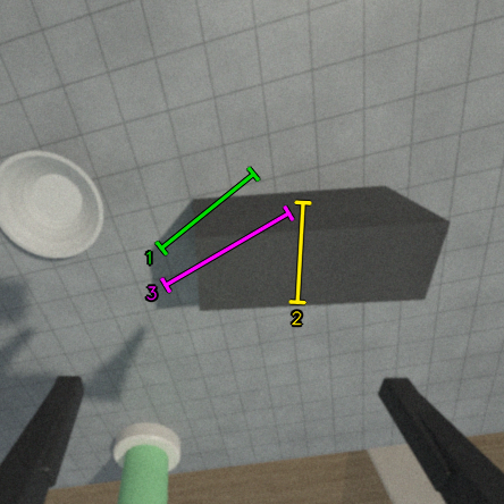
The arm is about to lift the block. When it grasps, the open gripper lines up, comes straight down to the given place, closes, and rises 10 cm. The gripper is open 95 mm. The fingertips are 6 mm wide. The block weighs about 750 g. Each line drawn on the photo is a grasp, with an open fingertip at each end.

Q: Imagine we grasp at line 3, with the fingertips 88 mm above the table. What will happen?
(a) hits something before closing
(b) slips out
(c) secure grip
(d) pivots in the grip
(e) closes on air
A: e
